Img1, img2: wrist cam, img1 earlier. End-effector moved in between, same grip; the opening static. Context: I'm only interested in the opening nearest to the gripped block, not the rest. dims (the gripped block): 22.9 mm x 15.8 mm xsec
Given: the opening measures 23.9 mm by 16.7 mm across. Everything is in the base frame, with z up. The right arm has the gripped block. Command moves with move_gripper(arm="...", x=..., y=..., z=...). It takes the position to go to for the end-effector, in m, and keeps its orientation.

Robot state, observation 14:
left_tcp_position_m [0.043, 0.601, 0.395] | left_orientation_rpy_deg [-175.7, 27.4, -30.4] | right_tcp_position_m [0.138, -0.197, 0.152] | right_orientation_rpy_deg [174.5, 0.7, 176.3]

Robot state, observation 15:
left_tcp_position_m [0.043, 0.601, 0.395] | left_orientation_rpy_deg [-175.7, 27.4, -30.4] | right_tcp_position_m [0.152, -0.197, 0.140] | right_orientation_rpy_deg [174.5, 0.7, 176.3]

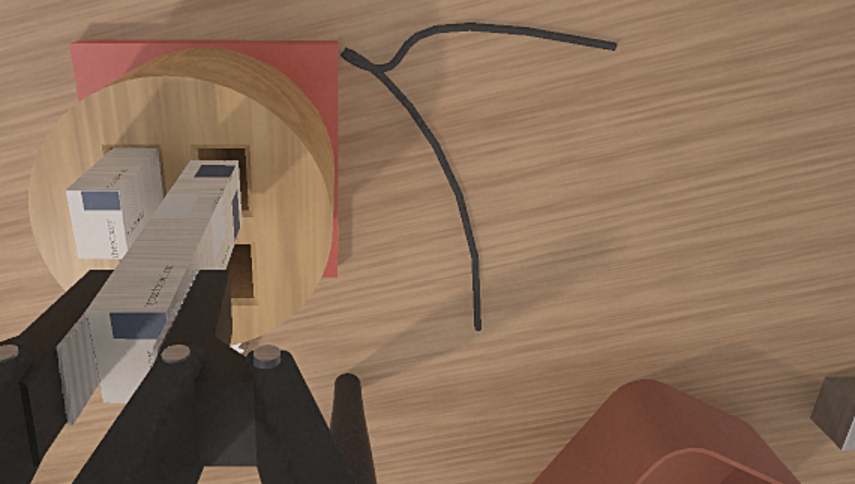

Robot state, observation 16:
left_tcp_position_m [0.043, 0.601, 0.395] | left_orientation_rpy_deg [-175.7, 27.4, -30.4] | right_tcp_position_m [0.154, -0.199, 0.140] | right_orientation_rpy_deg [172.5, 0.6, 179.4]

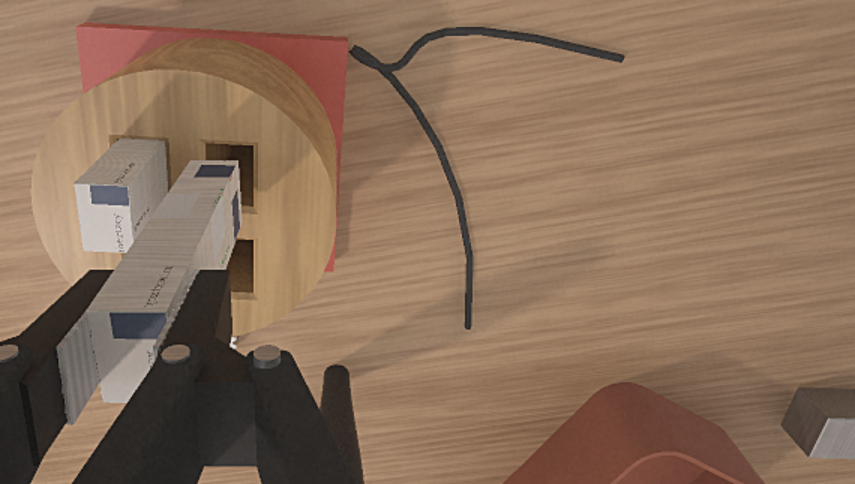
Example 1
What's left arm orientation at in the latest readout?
[-175.7, 27.4, -30.4]
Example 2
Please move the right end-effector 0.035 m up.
move_gripper(arm="right", x=0.154, y=-0.199, z=0.175)
